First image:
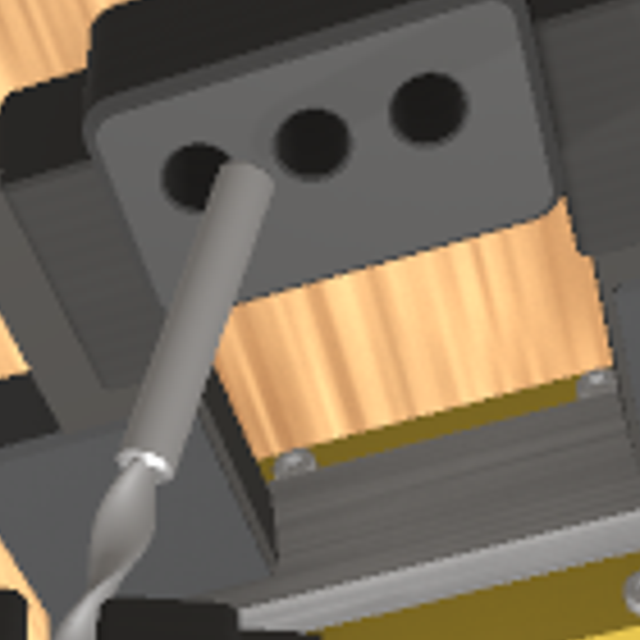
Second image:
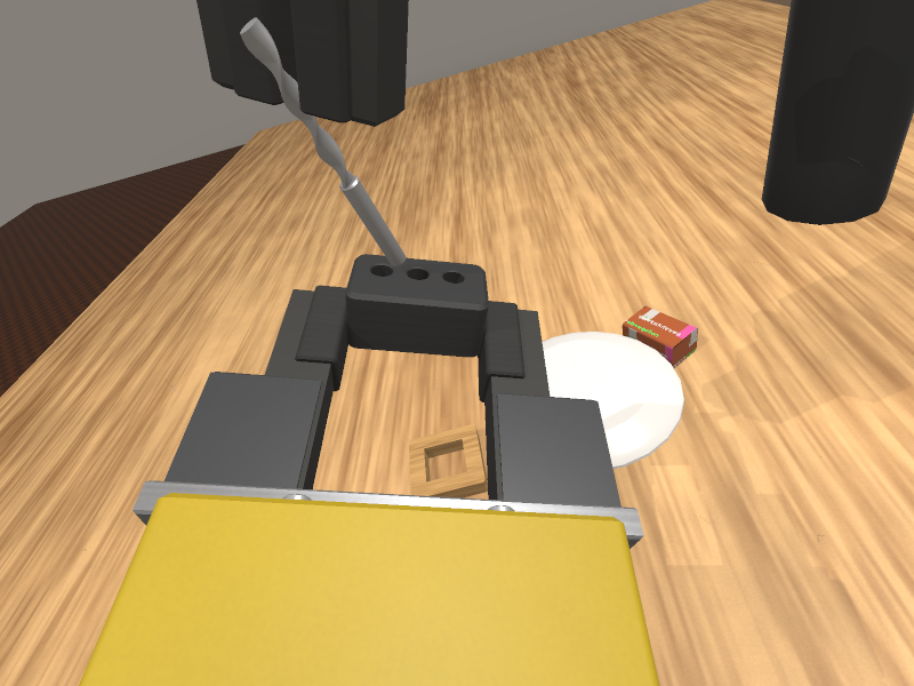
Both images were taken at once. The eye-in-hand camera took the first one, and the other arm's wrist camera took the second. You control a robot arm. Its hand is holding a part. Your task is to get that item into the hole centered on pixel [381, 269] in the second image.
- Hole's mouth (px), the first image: [199, 179]
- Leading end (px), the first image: [247, 175]
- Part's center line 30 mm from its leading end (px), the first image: [125, 522]
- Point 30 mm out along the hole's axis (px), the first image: [203, 413]
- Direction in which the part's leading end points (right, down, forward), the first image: [0.29, -0.91, 0.29]
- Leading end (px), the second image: [398, 260]
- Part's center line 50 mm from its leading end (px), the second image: [277, 70]
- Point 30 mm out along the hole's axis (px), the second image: [385, 148]
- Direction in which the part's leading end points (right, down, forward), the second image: [0.31, 0.50, 0.81]
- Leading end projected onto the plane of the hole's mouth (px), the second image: [398, 269]
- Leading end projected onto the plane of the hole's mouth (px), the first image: [247, 156]
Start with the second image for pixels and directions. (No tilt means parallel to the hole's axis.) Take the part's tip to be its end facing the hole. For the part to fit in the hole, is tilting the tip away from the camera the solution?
No
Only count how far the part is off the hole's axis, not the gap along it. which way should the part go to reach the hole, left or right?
left
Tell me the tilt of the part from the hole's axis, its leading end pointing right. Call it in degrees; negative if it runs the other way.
26
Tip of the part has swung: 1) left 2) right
2
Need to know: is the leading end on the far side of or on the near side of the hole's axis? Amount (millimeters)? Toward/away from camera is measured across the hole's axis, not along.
0 mm
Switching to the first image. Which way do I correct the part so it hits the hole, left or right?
left
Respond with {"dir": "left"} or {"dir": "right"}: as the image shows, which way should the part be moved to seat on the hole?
{"dir": "left"}
